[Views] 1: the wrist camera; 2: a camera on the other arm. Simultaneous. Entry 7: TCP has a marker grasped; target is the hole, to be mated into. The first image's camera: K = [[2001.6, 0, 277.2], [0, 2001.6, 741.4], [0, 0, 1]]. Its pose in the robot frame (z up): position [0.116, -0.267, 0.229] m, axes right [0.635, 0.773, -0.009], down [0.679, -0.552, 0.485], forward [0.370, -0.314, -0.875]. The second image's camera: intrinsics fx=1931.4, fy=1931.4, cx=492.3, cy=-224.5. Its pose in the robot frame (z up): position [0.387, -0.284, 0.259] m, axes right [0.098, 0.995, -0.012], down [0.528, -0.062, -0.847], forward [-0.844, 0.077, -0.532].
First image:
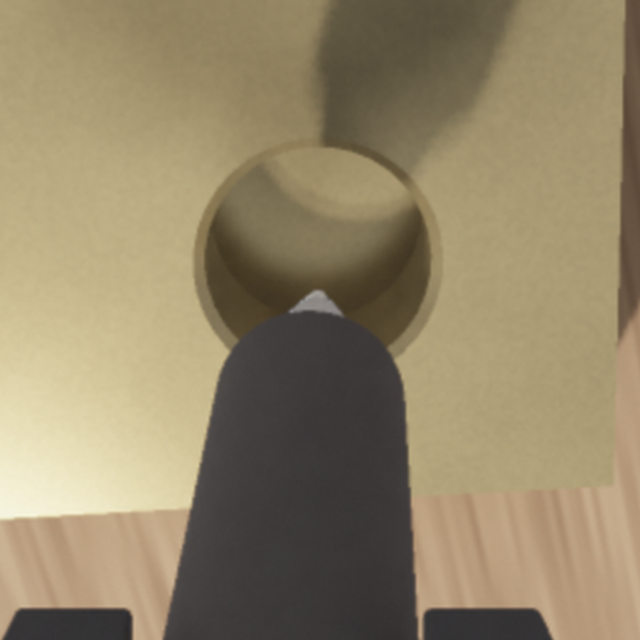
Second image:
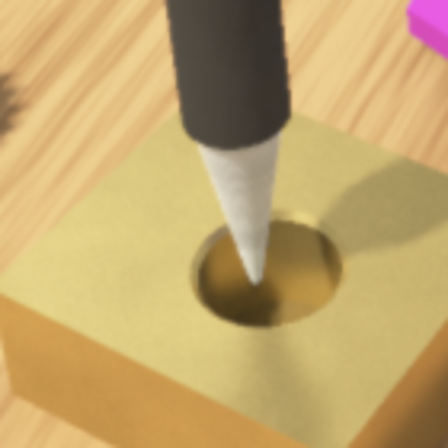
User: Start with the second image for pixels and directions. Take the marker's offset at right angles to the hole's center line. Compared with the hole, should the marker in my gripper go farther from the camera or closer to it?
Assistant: It should go farther from the camera.
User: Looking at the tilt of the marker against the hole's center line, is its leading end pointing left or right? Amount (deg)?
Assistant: 0°
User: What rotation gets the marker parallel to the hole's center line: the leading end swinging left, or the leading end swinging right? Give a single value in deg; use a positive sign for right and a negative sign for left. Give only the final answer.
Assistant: 0
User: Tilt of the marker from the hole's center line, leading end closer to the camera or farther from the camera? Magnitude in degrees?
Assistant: Closer, 2°
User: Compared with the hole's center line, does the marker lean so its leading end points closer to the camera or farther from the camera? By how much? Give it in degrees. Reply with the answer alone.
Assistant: Closer, 2°
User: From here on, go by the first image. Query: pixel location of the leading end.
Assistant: (317, 298)
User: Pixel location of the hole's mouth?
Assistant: (318, 265)
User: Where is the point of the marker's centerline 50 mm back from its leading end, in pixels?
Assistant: (305, 464)
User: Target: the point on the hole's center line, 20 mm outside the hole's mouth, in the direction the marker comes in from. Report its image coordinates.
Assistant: (319, 324)
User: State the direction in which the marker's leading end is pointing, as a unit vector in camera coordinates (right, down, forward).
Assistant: [0.04, -0.47, 0.88]
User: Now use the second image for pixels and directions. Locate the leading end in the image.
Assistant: (256, 279)
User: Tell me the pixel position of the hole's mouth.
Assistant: (269, 267)
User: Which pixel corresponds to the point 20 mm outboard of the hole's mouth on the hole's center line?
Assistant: (260, 176)
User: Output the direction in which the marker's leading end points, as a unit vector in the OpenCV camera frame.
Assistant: [0.02, 0.86, 0.50]
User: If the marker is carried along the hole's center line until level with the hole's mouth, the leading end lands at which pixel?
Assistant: (256, 280)
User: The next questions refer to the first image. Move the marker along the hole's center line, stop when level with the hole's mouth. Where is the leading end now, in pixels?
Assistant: (317, 297)
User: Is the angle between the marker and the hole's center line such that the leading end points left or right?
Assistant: Right
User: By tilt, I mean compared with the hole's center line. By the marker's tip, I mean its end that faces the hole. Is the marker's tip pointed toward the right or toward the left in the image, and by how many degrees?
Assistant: Toward the right, 2°
